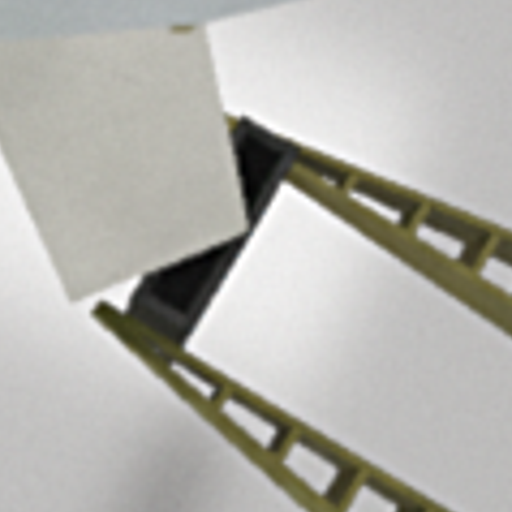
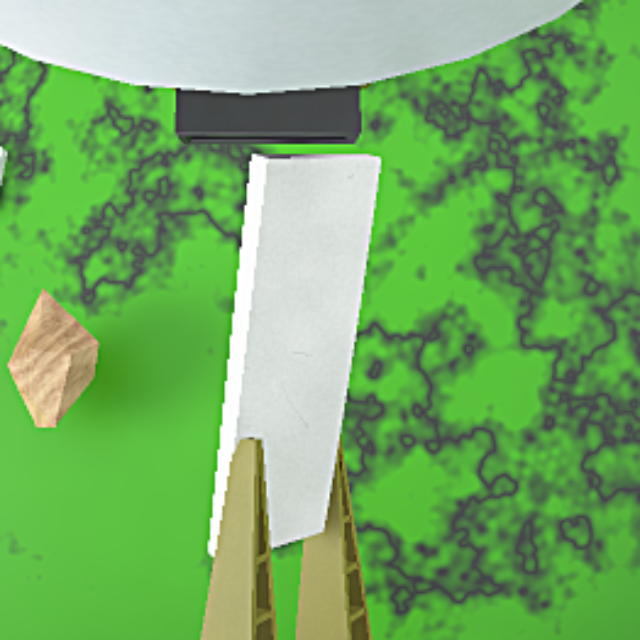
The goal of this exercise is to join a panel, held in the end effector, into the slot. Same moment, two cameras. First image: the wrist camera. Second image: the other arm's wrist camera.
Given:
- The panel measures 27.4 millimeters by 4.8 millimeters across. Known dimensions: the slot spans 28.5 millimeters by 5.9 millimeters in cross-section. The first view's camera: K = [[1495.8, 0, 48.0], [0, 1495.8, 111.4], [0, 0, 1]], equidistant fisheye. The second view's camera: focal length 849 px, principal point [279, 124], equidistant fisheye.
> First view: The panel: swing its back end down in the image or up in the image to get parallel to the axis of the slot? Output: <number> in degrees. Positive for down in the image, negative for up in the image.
15.3

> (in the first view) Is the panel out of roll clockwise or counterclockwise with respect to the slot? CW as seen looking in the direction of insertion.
clockwise

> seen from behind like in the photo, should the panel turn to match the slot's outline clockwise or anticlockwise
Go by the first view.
anticlockwise

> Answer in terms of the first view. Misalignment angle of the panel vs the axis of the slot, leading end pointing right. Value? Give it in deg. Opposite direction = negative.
11.5

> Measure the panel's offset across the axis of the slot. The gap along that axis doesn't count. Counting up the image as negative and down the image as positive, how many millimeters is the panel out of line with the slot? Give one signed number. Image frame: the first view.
+5 mm

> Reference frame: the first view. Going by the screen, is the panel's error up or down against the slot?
The error is down on the screen.

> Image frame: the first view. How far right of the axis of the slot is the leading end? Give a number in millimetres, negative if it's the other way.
-9

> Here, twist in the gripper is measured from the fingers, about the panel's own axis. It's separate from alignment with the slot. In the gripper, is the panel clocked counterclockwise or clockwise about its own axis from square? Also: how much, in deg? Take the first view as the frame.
counterclockwise, 18.7°
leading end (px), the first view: [154, 254]
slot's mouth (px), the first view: [216, 221]
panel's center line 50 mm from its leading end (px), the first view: [88, 56]
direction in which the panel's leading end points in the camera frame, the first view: [0.21, 0.54, 0.82]
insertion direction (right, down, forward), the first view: [0.01, 0.30, 0.95]
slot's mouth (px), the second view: [268, 139]
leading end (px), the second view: [319, 155]
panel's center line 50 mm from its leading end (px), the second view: [287, 399]
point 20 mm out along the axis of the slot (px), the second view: [268, 250]
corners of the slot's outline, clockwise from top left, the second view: [188, 136], [347, 136], [345, 142], [191, 142]
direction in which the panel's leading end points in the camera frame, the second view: [0.12, -0.99, -0.12]
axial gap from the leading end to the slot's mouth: 2 mm
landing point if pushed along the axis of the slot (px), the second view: [319, 144]
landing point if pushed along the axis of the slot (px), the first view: [153, 257]

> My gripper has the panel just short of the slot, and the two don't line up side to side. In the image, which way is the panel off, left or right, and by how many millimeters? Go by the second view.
Right, 9 mm

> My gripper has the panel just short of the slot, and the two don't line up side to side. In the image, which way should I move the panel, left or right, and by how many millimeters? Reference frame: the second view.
Left, 9 mm

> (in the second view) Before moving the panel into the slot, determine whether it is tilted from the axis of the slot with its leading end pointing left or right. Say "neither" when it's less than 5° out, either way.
right
